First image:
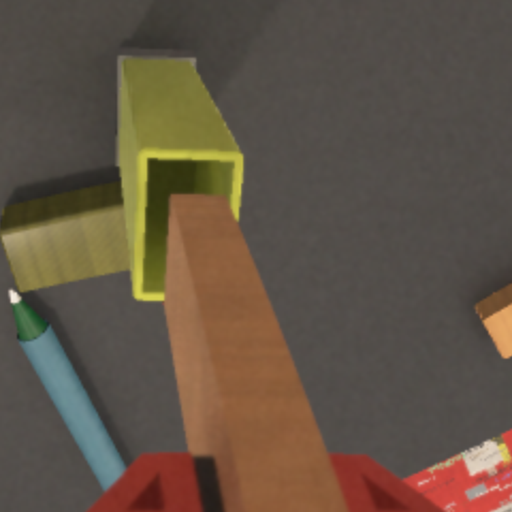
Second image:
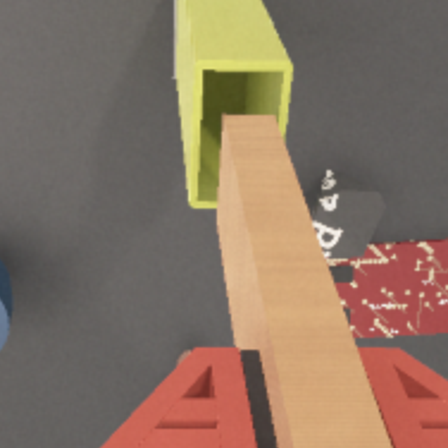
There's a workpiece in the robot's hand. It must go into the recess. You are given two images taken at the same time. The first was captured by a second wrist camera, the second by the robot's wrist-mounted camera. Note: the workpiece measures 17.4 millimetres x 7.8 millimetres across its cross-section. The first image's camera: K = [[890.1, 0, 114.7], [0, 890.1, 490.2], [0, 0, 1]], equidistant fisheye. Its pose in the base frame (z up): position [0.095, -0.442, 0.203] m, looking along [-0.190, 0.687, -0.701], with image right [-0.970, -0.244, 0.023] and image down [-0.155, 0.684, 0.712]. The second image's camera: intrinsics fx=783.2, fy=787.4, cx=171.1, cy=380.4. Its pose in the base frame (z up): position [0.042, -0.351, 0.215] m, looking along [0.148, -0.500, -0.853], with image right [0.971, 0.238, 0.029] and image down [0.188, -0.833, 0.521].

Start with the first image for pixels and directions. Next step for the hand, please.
It's lined up and straight, so guide it straight in.
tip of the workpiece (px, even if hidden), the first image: x=193, y=249
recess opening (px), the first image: x=187, y=228
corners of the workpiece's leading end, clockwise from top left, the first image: x=174, y=196, x=220, y=198, x=212, y=299, x=168, y=298
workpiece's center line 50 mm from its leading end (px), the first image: x=246, y=453
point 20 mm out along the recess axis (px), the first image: x=201, y=283
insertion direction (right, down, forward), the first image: [-0.03, -0.62, 0.78]
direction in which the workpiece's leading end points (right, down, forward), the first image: [-0.03, -0.62, 0.78]
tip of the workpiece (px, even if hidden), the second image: x=243, y=167
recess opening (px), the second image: x=238, y=139
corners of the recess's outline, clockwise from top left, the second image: x=203, y=69, x=284, y=71, x=269, y=202, x=196, y=201
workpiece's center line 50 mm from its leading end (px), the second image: x=287, y=355
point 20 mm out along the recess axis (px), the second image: x=250, y=191
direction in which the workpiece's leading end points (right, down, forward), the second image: [-0.02, -0.62, 0.78]
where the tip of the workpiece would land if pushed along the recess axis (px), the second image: x=238, y=143
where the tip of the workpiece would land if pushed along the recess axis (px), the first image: x=187, y=224
